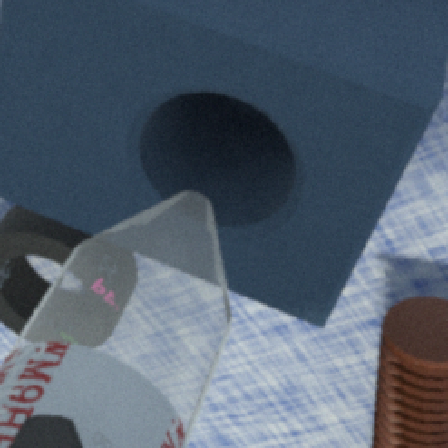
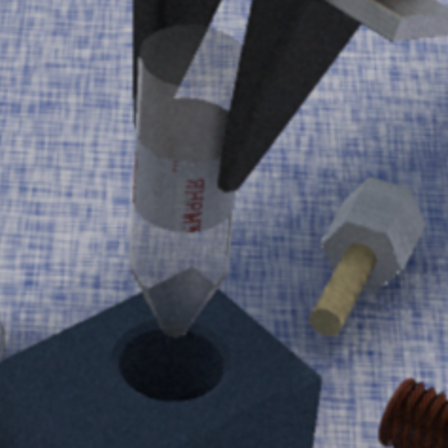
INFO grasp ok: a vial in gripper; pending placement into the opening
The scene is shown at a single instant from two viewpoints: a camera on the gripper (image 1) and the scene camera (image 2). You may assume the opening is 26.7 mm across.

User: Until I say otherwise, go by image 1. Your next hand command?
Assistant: It's lined up and straight, so guide it straight in.
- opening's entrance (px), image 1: [212, 168]
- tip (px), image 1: [193, 207]
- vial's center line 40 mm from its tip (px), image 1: [94, 404]
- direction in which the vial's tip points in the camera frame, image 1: [0.32, -0.56, 0.77]
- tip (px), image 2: [174, 328]
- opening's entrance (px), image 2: [172, 359]
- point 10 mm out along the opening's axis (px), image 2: [174, 330]
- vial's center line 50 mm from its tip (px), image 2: [185, 172]
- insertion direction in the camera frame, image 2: [-0.10, 0.78, 0.62]
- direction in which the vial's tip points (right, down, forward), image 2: [-0.10, 0.77, 0.63]
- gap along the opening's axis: 10.5 mm
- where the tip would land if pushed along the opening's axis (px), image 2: [172, 359]
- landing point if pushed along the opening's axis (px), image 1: [212, 168]
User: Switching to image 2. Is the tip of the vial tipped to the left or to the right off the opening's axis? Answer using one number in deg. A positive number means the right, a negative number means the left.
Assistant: 0
